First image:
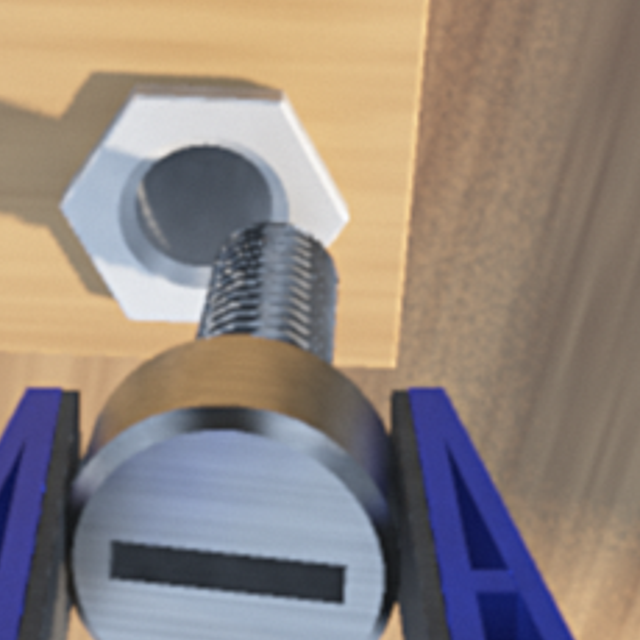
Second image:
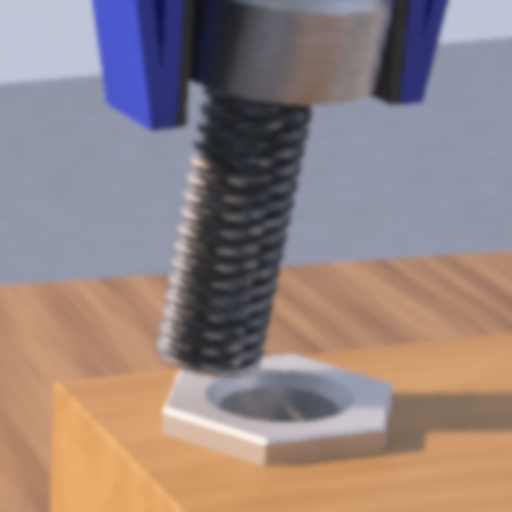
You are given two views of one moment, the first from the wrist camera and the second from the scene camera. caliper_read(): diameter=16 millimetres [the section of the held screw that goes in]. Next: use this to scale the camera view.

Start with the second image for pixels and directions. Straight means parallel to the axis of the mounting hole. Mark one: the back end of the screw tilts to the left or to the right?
right

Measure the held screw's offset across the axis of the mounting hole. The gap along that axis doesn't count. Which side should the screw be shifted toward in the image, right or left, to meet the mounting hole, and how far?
Right, 10.6 mm

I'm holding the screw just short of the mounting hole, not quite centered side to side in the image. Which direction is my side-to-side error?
Leftward.

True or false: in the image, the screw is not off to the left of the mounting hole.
False

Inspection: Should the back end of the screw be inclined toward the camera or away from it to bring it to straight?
The back end should be inclined 2.2° away from the camera.

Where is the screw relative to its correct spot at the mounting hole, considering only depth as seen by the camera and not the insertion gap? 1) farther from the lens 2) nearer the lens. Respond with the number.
1

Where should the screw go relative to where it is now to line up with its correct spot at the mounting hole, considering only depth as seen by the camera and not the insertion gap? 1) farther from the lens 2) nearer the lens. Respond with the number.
2

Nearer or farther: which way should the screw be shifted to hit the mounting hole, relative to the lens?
Nearer
